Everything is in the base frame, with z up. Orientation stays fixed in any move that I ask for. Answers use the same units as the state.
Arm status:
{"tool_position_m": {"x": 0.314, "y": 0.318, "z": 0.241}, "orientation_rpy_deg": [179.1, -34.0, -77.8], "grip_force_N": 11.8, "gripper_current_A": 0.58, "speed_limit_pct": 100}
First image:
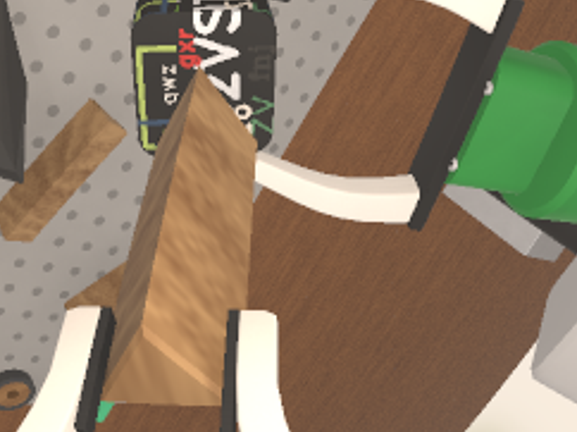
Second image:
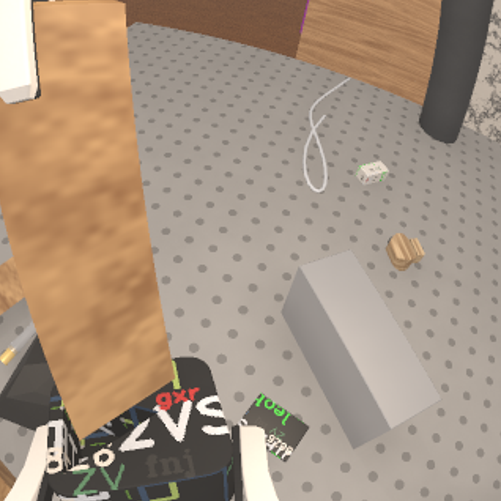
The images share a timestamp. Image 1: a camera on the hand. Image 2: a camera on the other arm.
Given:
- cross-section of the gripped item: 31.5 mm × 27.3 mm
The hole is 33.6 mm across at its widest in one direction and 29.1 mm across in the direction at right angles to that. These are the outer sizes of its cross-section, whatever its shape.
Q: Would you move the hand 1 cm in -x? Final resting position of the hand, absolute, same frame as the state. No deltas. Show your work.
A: Now at {"x": 0.314, "y": 0.318, "z": 0.241}
Move by {"x": -0.010, "y": 0.000, "z": 0.000}
x: 0.314 - 0.010 = 0.304
y: 0.318 + 0.000 = 0.318
z: 0.241 + 0.000 = 0.241
Final answer: {"x": 0.304, "y": 0.318, "z": 0.241}
